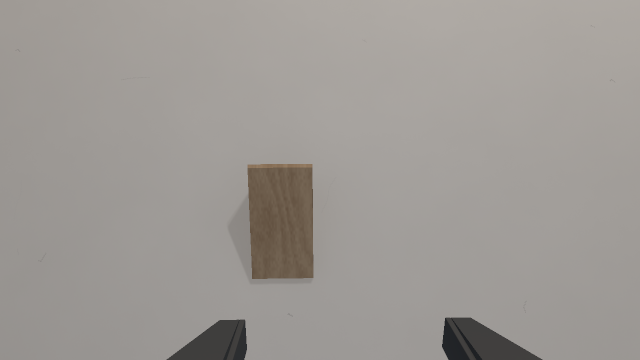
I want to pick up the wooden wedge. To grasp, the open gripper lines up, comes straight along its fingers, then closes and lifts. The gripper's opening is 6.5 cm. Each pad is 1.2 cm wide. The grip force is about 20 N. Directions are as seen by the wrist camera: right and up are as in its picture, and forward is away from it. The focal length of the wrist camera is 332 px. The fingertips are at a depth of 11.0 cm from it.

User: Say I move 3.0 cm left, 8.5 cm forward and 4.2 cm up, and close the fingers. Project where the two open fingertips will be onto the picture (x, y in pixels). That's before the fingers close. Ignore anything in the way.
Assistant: (227, 194) and (338, 194)

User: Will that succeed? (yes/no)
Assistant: yes
